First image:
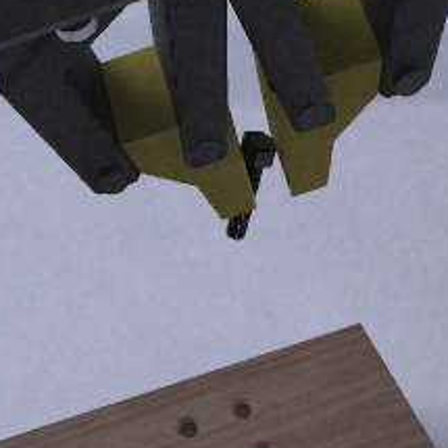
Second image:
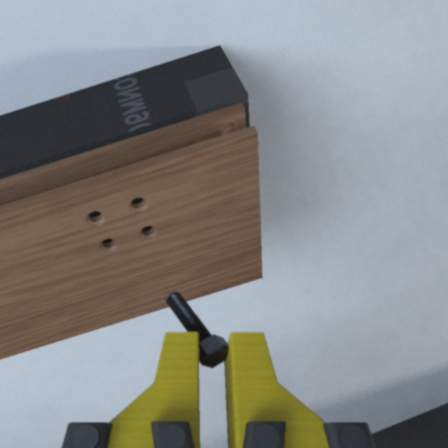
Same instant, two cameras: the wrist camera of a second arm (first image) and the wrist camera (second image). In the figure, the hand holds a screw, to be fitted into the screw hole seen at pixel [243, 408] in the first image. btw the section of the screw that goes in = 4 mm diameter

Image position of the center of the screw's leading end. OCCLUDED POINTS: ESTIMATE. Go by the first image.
(235, 234)

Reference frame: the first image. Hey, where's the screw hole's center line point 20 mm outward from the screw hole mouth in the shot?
(245, 359)

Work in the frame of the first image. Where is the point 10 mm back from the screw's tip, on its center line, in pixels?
(247, 189)

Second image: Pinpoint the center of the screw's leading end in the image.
(173, 297)

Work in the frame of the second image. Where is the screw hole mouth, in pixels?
(138, 205)

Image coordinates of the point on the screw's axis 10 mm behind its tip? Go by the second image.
(194, 326)

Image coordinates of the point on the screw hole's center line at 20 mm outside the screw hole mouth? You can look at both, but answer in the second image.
(152, 254)

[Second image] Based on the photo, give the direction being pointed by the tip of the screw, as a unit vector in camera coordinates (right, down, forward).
[-0.48, -0.65, 0.59]

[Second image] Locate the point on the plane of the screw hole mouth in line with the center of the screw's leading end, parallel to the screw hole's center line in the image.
(136, 172)

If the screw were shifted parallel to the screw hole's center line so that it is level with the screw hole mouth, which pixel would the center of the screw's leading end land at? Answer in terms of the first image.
(232, 366)

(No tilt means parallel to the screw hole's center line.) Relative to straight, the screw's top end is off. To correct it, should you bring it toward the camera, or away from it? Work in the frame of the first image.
toward

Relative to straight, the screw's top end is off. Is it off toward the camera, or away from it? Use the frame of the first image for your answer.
away

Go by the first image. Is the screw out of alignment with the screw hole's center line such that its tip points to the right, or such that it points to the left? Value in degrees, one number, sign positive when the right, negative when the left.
-12

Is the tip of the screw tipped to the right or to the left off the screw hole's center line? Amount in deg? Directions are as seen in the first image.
Left, 12°

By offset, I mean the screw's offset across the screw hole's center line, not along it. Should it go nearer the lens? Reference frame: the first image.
Yes

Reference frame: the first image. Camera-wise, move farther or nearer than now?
Nearer

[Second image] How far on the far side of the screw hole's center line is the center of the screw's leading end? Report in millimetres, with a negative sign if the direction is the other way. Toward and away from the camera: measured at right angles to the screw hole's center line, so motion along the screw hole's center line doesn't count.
-12.3
